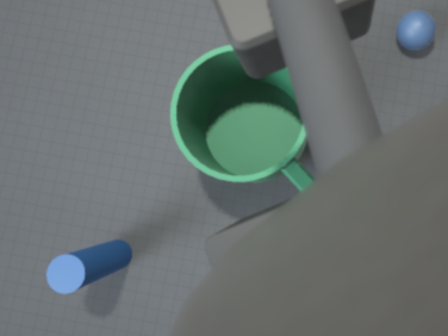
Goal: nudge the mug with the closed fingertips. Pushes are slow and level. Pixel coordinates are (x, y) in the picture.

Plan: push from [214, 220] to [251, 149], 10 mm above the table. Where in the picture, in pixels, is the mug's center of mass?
[255, 129]

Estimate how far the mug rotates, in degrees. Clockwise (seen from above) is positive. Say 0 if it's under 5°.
0
